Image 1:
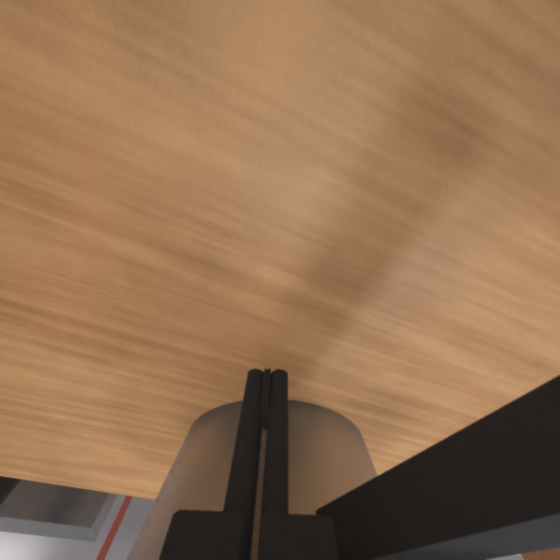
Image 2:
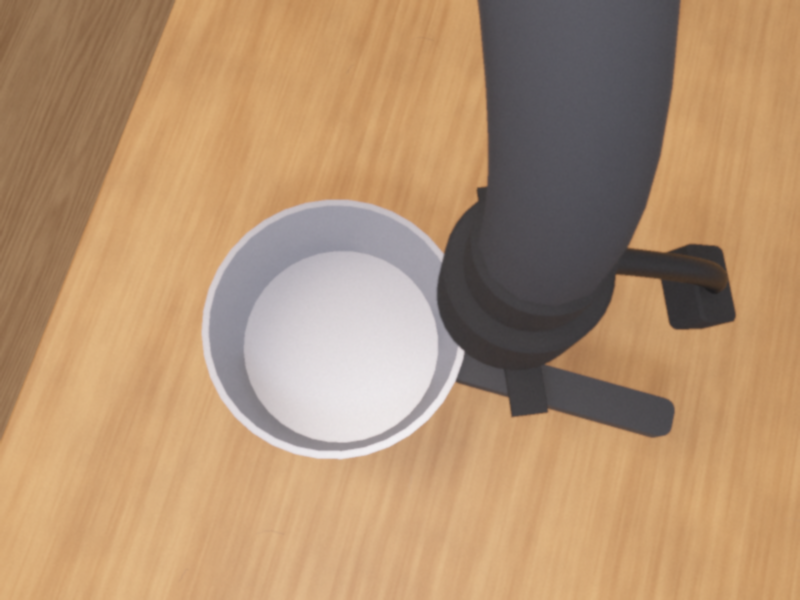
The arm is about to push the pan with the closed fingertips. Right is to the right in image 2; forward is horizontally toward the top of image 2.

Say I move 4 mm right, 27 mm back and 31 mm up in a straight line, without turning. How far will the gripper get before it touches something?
About 29 mm
